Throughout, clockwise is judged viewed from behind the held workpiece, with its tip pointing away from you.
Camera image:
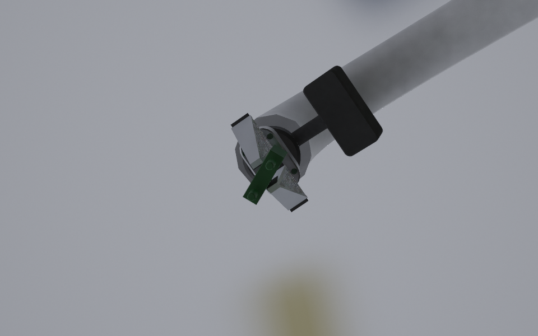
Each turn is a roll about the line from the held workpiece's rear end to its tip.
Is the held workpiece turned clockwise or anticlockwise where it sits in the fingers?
Clockwise
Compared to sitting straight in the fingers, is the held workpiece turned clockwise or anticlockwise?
Clockwise
